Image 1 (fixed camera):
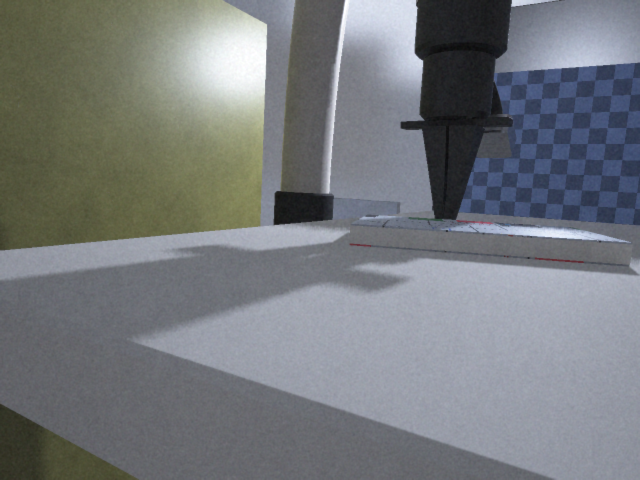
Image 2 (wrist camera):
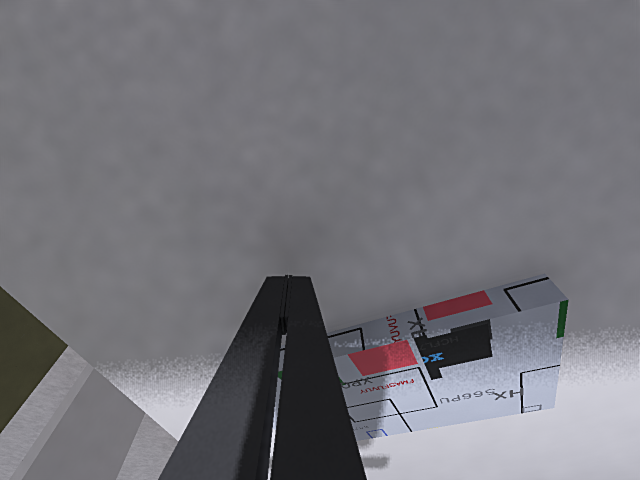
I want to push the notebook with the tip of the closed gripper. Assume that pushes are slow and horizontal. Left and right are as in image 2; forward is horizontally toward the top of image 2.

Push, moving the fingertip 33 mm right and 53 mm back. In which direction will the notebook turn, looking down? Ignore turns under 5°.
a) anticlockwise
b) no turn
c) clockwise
b

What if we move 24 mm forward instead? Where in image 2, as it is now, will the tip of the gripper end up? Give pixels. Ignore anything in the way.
(284, 225)
